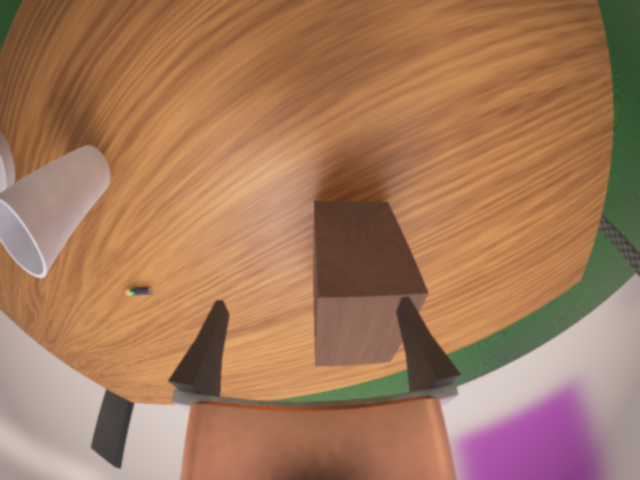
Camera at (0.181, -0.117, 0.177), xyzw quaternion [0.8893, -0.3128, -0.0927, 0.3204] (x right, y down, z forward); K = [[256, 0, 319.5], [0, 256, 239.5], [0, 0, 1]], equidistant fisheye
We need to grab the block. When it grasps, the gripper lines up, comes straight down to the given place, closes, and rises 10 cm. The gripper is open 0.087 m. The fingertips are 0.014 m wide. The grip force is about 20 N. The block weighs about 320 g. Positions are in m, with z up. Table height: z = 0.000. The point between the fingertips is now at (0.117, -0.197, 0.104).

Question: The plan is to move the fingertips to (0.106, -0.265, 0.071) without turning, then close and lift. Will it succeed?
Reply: Yes

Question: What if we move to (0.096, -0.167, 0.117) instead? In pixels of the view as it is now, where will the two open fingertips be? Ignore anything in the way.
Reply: (150, 311) and (331, 319)

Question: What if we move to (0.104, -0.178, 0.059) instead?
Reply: (207, 242) and (346, 240)

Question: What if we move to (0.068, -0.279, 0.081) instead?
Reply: (276, 351) and (379, 348)

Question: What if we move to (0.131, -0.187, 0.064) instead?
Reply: (243, 233) and (395, 231)
